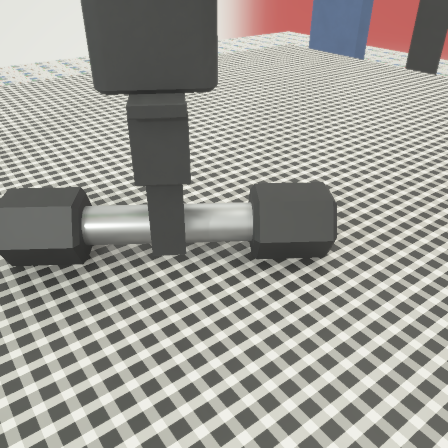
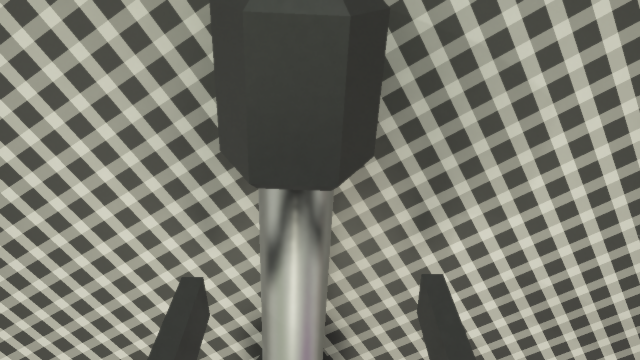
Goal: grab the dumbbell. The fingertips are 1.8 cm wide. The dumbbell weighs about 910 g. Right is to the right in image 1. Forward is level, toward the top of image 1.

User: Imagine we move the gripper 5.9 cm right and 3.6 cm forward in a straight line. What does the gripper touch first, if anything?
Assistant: The dumbbell
